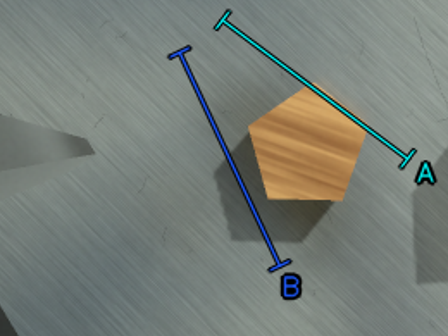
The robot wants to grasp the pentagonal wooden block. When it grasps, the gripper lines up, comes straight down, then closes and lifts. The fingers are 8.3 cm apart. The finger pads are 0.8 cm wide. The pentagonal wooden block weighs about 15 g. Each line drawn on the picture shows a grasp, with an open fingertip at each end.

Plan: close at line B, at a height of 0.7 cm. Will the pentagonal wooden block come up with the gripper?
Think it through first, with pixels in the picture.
Open fingertips: [179, 52] and [279, 265]
Way in: clear.
Between the pads: nothing. They close 0.5 cm to the side of it.
Answer: No.
